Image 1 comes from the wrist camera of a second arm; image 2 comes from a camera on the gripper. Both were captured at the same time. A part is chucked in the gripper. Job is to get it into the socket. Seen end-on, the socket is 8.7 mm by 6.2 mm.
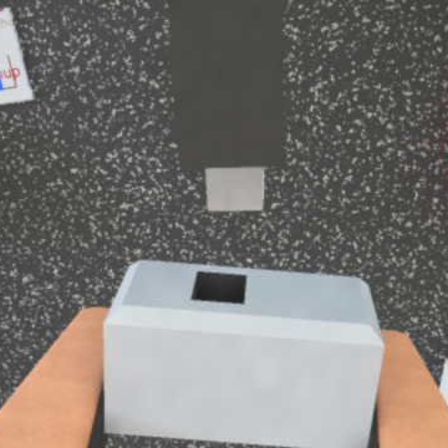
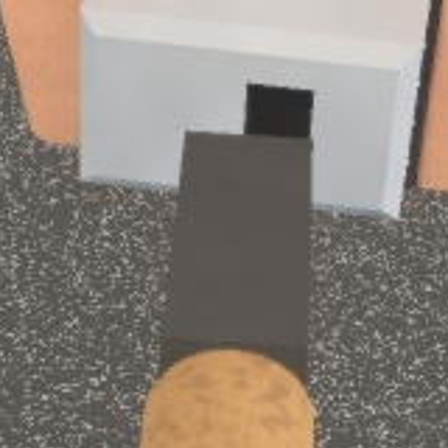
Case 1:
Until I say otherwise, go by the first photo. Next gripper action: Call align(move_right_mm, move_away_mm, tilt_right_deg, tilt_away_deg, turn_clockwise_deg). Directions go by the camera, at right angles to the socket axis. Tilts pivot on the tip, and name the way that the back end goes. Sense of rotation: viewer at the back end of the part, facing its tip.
align(-1.3, 1.1, 6, 0, 0)
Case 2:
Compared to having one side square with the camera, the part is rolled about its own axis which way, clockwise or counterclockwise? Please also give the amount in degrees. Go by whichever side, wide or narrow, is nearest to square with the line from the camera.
Clockwise, 3°
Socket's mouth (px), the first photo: (219, 286)
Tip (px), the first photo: (237, 199)
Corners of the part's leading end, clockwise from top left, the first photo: (214, 189), (262, 188), (261, 210), (209, 211)
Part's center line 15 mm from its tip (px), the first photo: (231, 57)
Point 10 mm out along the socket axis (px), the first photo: (224, 205)
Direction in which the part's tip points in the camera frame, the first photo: [0.03, 0.89, 0.45]
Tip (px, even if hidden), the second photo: (245, 179)
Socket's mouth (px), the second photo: (276, 132)
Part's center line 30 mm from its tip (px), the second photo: (231, 379)
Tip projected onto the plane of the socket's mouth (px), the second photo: (263, 119)
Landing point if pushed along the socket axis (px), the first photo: (230, 291)
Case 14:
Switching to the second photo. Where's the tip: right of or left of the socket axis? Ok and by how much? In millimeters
Left, 2 mm
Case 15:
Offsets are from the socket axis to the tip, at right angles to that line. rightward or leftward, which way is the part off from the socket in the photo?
leftward
